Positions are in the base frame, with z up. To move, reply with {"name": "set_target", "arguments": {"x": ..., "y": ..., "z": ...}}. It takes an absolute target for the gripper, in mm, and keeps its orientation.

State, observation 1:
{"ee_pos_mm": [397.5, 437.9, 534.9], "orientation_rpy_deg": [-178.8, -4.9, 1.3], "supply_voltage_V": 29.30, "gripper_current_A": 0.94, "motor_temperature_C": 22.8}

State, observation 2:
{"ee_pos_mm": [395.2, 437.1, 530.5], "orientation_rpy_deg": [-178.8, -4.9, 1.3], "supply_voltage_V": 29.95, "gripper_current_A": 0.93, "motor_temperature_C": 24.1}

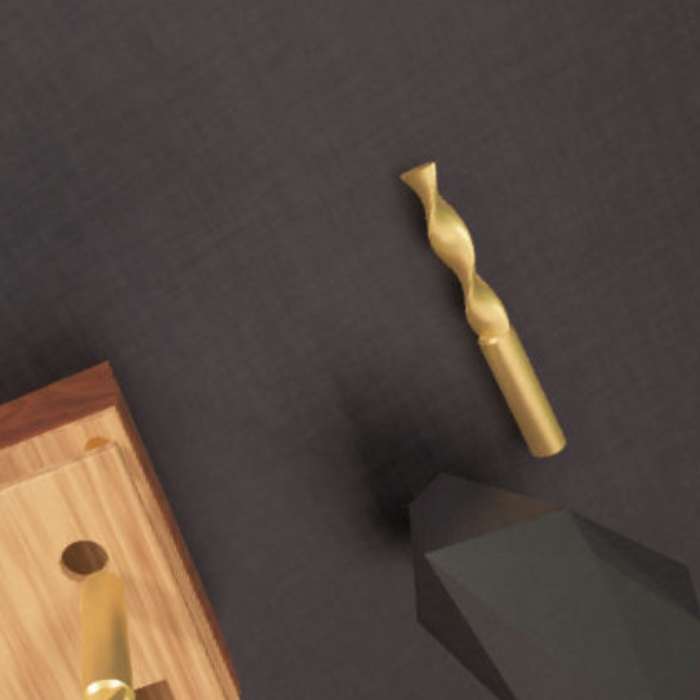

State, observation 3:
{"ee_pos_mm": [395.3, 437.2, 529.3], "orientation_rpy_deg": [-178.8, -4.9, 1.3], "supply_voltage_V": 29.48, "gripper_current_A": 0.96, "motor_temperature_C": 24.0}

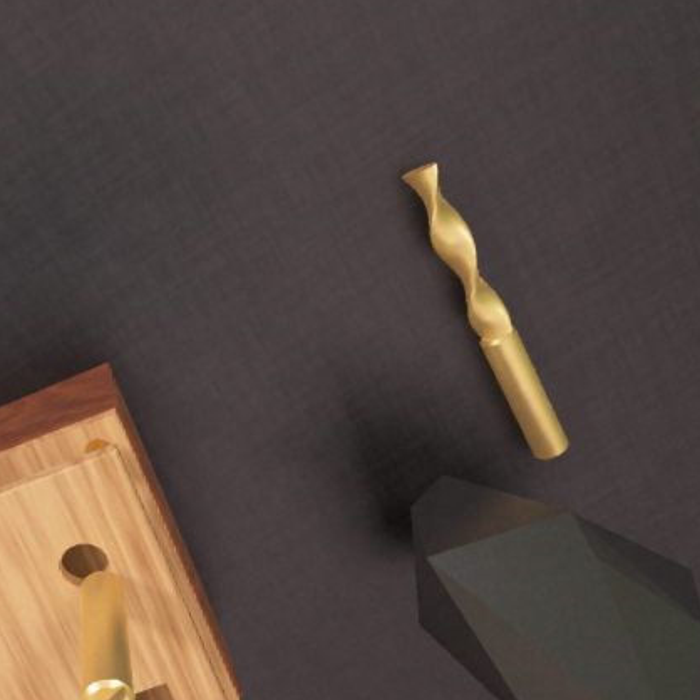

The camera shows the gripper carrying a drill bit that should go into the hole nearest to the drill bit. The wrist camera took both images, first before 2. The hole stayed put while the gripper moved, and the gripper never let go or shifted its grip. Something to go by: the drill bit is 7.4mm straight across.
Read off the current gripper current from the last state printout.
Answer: 0.96 A
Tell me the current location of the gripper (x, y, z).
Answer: [395.3, 437.2, 529.3]
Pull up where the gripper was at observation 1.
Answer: [397.5, 437.9, 534.9]
